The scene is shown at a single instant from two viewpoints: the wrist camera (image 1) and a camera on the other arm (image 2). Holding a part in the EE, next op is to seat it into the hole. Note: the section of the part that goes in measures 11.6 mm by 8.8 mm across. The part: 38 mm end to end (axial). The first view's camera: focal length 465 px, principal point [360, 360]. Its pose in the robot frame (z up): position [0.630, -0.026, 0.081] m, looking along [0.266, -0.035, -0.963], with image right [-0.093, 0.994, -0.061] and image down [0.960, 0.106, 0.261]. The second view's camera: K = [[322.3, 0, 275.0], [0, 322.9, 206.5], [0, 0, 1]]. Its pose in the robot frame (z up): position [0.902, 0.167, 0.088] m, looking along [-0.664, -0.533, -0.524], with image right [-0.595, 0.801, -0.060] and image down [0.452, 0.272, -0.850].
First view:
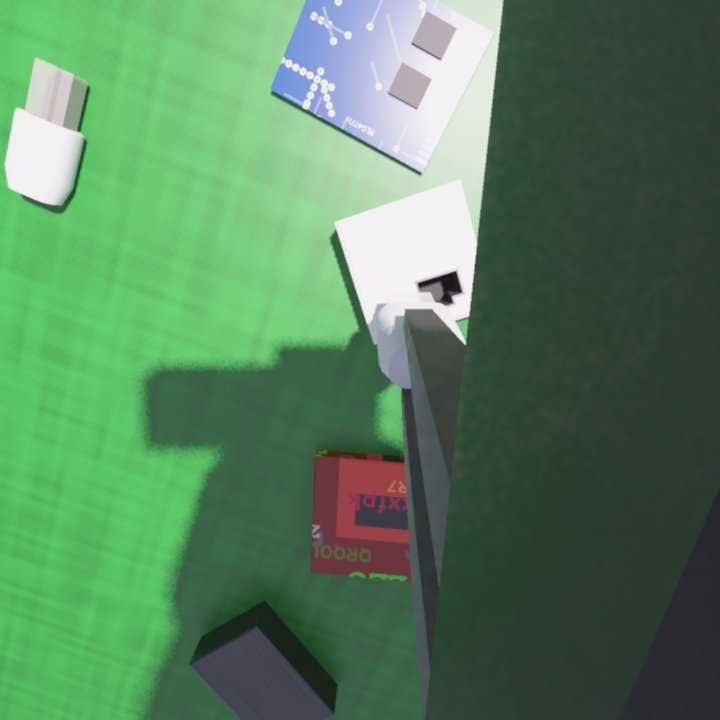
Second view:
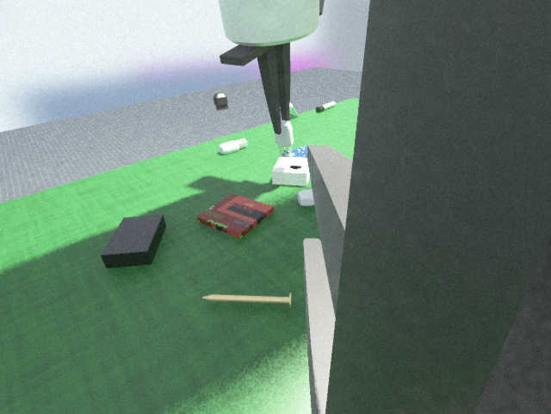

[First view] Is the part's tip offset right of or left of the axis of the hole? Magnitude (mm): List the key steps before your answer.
Leading end at [407, 304], hole at [439, 287]
Gap along the axis ≈ 12.7 mm
Pushed straight in, it lands at [406, 297]
Its miss has a component of 33.3 px left
Scale that way ≈ 3.43 px/mm
Offset = 33.3 / 3.43 = 9.7 mm
So: Left, 9.7 mm
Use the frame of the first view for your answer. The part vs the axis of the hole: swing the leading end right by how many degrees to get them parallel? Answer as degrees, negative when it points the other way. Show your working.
Leading end at [407, 304]
10 mm back along its center line: [411, 317]
If it were straight, that would be at [409, 310]
The difference has a component of 2.4 px right
At about 4.04 px/mm, that's 2.4 / 4.04 = 0.6 mm
Its back end leans asin(0.6 / 10) = 3° that way, so its leading end points left
So: 3
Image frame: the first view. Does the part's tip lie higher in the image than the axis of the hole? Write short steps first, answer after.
Leading end at [407, 304], hole at [439, 287]
Gap along the axis ≈ 12.7 mm
Pushed straight in, it lands at [406, 297]
Its miss has a component of 10.3 px down in the image
Scale that way ≈ 3.42 px/mm
Offset = 10.3 / 3.42 = 3.0 mm
So: No
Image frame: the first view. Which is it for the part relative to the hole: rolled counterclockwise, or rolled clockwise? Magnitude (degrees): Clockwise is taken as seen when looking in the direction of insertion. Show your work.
Across its leading end, its midline runs from [386, 304] to [429, 304]
Matched to the hole, that would run from [387, 310] to [428, 297]
So it's rolled about 18° clockwise
So: Clockwise, 18°
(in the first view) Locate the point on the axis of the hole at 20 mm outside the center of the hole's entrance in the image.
[448, 296]
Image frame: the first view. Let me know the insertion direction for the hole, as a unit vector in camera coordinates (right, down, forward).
[0.06, -0.26, 0.96]
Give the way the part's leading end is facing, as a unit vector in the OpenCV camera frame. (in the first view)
[0.00, -0.44, 0.90]
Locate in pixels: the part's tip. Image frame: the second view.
[285, 155]
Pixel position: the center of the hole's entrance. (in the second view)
[295, 167]
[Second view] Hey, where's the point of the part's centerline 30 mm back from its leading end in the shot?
[283, 129]
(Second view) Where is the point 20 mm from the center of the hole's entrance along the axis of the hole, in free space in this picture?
[295, 149]
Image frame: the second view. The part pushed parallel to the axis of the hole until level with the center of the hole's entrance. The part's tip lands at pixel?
[286, 166]
